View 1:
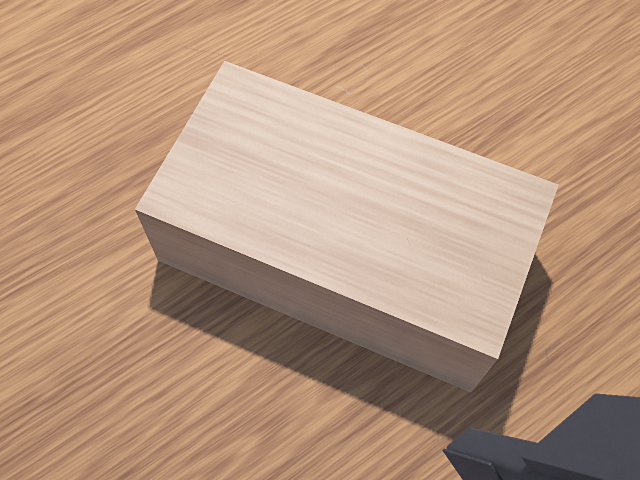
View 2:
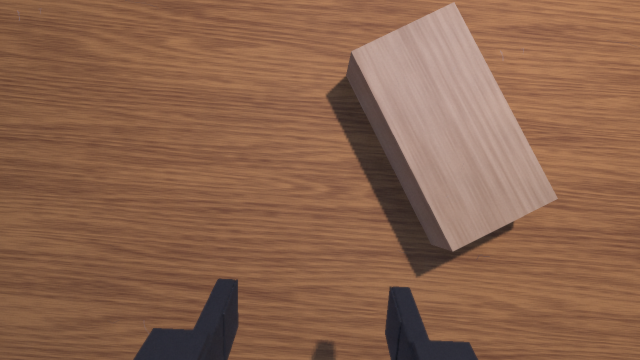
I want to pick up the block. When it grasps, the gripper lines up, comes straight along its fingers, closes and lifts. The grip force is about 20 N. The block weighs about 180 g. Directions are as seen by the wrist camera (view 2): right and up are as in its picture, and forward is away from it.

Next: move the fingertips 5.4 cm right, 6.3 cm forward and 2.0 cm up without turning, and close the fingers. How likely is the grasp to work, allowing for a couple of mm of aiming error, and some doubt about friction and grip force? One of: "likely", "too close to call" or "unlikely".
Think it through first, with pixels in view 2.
Open fingertips: [357, 233] and [465, 238]
Their height above the table: 2.1 cm
Way in: a finger hits the block at [478, 238].
Answer: unlikely

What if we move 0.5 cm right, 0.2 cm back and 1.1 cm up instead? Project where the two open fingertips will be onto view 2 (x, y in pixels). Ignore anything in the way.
[249, 276] and [400, 283]
